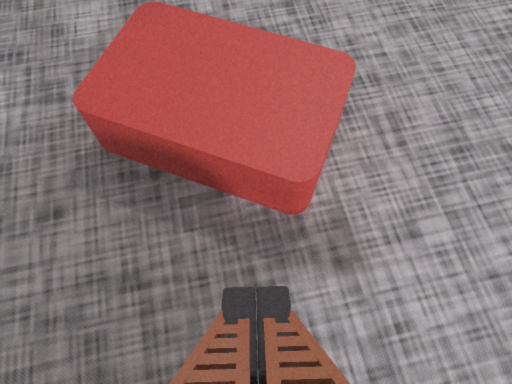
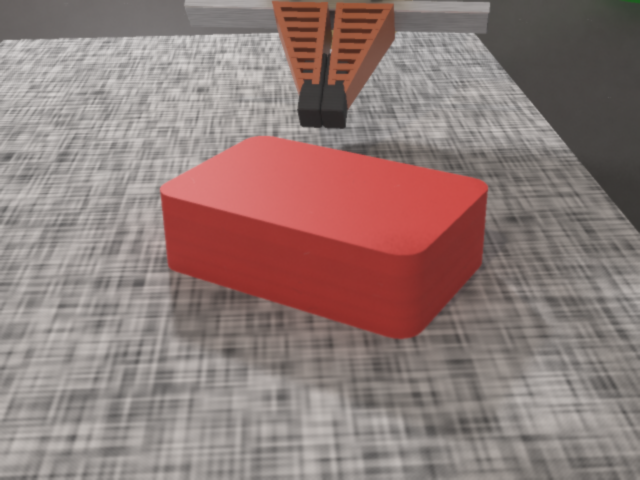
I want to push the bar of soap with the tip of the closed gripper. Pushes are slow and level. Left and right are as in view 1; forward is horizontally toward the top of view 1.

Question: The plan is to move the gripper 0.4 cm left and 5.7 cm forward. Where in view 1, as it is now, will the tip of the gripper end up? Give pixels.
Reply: [244, 139]

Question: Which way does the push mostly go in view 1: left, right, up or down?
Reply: up

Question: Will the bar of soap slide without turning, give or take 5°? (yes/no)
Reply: no

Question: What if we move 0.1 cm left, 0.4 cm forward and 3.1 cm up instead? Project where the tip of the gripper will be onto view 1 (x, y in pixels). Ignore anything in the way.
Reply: [252, 257]

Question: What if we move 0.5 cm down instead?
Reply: [256, 306]

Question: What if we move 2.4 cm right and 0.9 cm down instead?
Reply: [334, 308]

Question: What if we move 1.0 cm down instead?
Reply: [256, 309]
